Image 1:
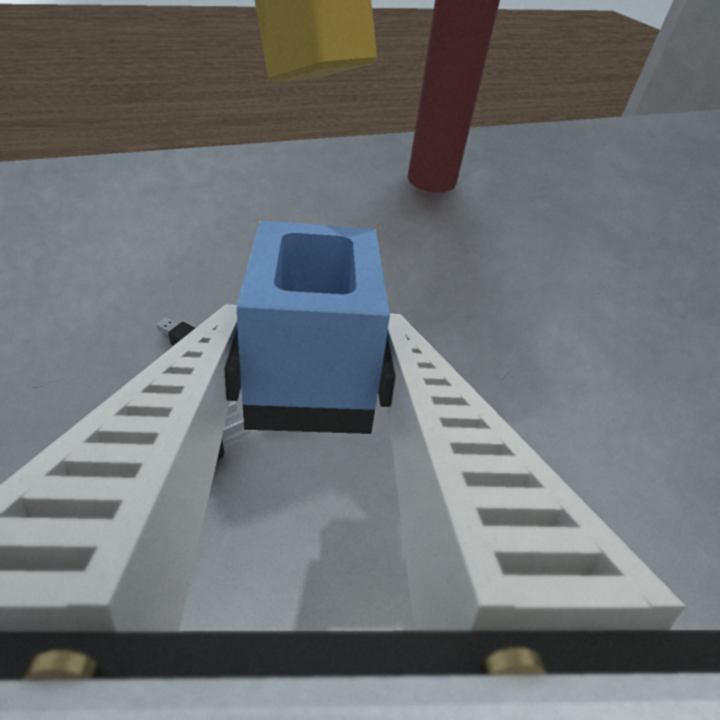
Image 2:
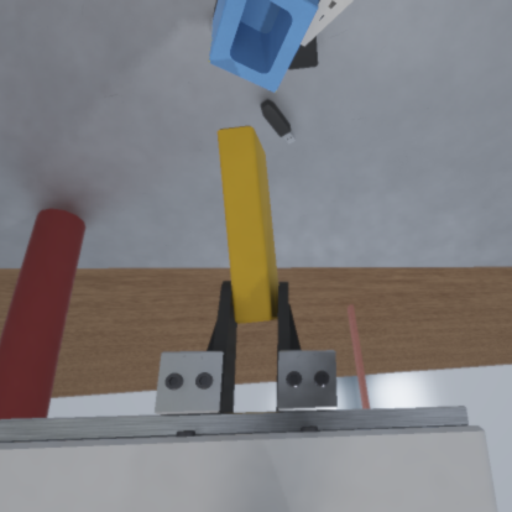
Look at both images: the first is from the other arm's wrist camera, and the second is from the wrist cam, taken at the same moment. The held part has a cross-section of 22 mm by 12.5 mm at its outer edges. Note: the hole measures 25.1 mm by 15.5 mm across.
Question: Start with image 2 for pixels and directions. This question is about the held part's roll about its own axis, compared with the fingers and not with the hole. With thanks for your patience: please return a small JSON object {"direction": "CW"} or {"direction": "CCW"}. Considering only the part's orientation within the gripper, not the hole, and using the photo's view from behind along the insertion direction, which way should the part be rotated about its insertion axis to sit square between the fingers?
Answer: {"direction": "CW"}
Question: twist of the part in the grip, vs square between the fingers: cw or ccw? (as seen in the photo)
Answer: ccw
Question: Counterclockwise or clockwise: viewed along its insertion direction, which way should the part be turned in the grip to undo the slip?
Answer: It should be turned clockwise in the grip.
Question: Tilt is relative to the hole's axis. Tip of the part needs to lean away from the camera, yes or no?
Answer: Yes
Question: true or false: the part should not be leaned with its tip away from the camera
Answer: false
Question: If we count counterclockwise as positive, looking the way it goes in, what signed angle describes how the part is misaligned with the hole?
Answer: 33°
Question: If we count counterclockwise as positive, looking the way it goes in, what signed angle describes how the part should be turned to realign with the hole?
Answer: -33°
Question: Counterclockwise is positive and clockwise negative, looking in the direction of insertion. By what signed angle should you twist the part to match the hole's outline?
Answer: -33°
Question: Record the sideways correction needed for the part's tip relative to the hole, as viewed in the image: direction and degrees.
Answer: Right, 8°
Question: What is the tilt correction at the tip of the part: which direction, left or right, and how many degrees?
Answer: Right, 8°
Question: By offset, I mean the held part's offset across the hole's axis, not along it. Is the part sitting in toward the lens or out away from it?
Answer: out
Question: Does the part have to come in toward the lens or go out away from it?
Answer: in
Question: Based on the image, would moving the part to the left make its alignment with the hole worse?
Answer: Yes
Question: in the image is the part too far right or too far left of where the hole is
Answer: too far left
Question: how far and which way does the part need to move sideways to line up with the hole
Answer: 4 mm right
